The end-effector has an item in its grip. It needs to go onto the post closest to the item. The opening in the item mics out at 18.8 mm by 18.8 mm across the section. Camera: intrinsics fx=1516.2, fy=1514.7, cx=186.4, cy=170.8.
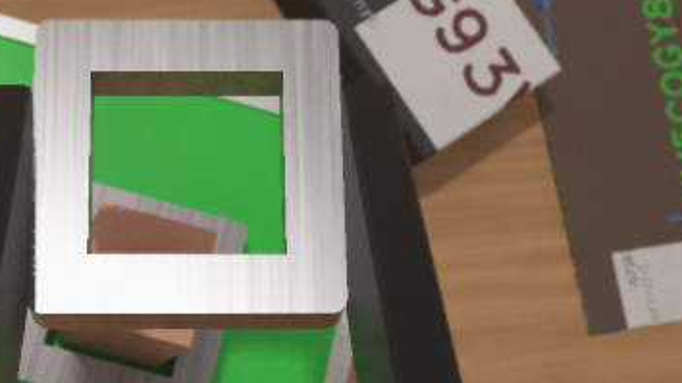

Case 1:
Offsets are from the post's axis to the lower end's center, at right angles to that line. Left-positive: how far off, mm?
1 mm

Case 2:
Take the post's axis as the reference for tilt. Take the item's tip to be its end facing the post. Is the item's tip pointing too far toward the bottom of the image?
Yes

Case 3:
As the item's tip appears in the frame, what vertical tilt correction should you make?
Tip tilted up

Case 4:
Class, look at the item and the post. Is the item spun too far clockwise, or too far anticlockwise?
anticlockwise

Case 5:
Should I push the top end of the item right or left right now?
Right

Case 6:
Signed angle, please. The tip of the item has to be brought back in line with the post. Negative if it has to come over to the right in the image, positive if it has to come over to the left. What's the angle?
9°

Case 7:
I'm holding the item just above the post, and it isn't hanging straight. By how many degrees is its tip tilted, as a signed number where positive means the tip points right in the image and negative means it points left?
9°

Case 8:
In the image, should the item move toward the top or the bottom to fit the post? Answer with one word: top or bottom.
bottom

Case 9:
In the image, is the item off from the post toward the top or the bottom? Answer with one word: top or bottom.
top

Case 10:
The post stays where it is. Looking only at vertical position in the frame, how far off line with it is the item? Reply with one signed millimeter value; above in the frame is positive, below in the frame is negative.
+3 mm
